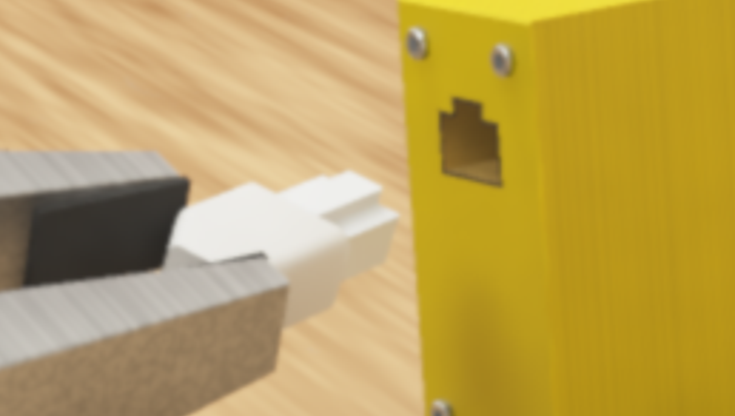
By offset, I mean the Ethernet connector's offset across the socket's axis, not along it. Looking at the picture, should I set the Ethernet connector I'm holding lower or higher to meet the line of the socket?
higher

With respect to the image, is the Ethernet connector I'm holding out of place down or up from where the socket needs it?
down

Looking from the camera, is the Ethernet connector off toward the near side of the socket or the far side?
Far side

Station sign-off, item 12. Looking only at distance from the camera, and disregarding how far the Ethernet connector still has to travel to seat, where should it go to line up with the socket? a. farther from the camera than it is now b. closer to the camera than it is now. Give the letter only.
b

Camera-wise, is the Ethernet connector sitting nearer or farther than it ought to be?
farther

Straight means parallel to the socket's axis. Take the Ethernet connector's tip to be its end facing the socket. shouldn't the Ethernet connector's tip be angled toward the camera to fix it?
yes

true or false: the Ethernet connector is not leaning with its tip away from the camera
false

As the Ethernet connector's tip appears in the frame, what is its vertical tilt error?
Tip tilted up

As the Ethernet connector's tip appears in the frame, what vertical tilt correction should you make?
Tip tilted down

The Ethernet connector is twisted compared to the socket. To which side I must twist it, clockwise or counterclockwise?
Counterclockwise

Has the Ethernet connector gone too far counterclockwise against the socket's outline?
No
